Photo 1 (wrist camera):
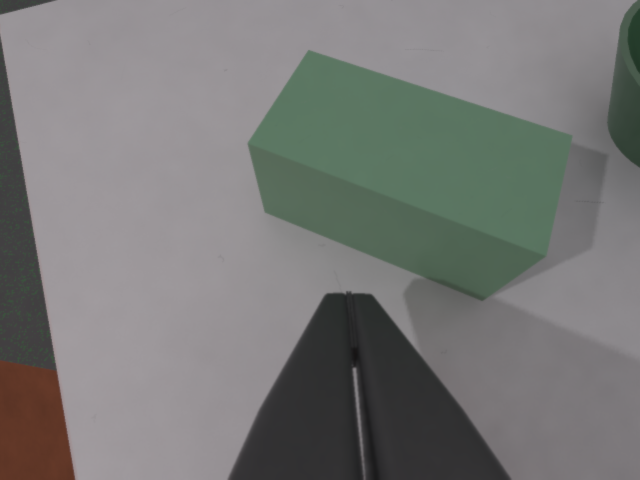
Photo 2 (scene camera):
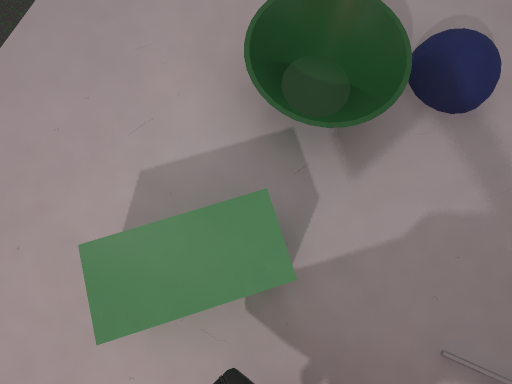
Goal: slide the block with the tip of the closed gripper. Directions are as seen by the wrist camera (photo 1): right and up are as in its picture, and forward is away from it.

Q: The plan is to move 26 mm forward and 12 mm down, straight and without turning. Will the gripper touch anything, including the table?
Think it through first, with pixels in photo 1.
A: Path of the gripper's tip: [348, 300] to [342, 321]
Height above the table: 41 mm to 12 mm
Nothing is in the way.
Answer: No

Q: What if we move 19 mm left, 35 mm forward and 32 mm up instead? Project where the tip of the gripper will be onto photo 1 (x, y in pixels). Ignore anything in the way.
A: [295, 209]

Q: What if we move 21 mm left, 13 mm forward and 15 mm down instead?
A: [285, 338]
